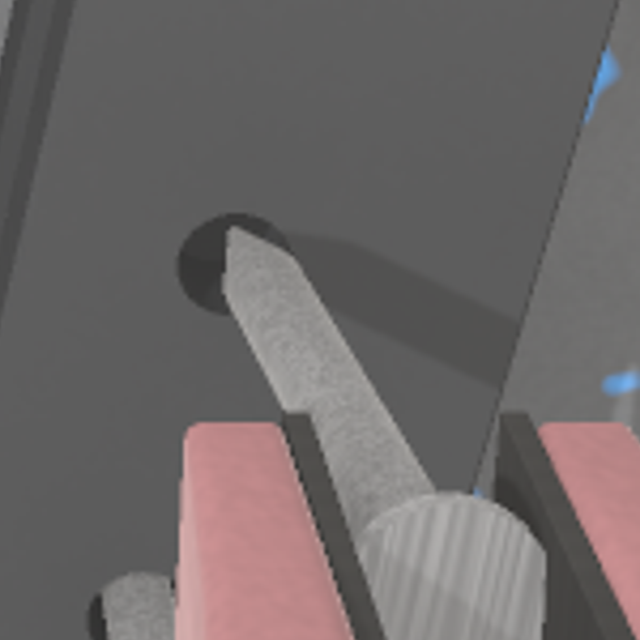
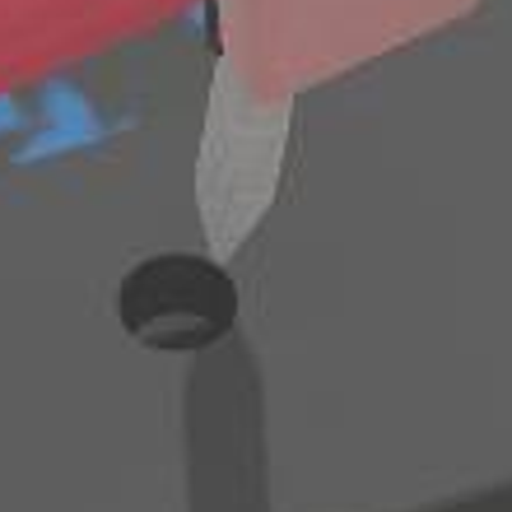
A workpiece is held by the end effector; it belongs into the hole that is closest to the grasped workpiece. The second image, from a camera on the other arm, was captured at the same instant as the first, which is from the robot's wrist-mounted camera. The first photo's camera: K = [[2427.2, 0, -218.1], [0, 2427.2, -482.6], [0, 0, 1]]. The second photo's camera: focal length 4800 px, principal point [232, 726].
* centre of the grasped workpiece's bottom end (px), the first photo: [234, 232]
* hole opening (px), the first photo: [234, 264]
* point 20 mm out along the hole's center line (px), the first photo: [305, 484]
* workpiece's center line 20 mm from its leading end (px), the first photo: [332, 405]
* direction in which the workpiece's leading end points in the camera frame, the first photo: [-0.06, -0.14, 0.99]
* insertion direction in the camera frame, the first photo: [0.00, -0.26, 0.96]
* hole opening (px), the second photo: [177, 302]
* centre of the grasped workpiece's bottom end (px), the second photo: [219, 260]
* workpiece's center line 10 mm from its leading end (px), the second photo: [241, 151]
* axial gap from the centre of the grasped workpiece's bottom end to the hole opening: 1 mm
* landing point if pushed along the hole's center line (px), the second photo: [220, 274]
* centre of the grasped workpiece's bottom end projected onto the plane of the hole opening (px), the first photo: [229, 219]
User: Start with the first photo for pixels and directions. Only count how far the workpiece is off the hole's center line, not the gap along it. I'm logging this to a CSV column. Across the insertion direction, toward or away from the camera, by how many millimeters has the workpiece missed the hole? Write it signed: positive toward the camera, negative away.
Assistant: 3
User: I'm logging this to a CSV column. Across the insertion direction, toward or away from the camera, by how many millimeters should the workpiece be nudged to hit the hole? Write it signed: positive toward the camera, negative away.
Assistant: -3
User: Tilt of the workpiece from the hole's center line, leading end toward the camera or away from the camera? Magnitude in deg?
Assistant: away, 6°
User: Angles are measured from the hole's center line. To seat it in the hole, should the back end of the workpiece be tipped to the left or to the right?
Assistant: left
